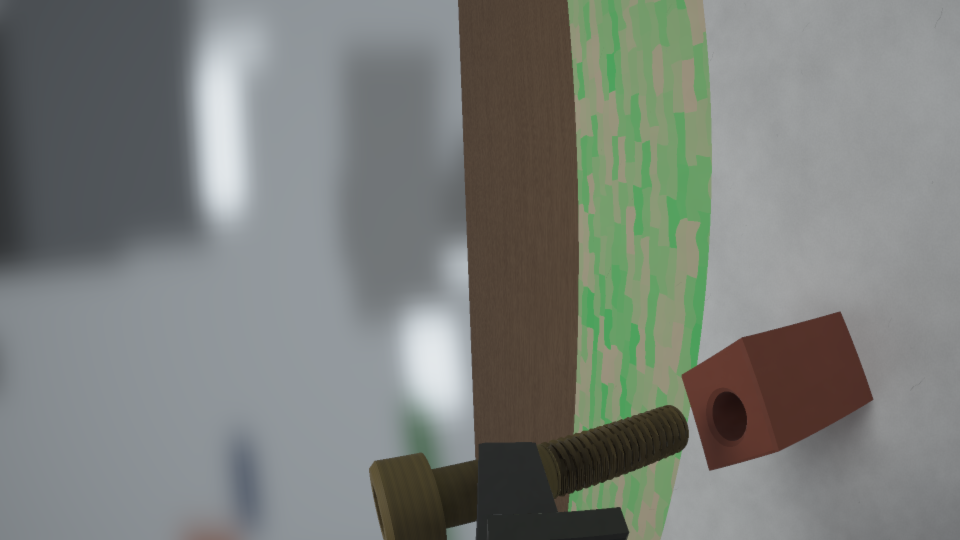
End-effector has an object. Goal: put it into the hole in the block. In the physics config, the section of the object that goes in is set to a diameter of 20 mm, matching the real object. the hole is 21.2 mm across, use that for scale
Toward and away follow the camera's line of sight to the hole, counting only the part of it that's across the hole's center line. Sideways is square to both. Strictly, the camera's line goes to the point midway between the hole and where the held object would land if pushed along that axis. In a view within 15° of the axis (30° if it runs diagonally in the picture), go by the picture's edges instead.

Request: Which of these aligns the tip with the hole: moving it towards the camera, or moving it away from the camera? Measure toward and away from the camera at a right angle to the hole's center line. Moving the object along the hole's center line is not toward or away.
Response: Towards
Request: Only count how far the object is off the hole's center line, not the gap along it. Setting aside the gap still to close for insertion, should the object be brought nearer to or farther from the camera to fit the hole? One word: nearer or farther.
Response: nearer
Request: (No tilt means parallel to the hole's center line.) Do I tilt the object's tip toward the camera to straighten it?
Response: Yes.
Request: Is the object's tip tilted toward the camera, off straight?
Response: No.
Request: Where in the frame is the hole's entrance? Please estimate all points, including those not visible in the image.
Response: x=725, y=417
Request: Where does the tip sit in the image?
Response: x=672, y=428
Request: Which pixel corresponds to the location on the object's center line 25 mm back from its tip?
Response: x=621, y=447
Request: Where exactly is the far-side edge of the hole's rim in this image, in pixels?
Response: x=710, y=422
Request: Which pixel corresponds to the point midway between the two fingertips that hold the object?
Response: x=505, y=471
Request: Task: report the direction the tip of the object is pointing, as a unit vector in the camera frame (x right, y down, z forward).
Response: [0.94, -0.10, 0.32]
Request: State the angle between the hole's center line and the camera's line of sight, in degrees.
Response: 48 degrees
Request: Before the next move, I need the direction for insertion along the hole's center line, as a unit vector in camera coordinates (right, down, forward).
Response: [0.97, -0.08, 0.24]
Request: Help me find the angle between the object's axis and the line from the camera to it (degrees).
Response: 51 degrees
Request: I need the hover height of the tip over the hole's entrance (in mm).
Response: 25.7 mm
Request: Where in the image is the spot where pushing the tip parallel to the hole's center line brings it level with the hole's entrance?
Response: x=720, y=413
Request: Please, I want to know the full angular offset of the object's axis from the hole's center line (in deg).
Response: 5 degrees
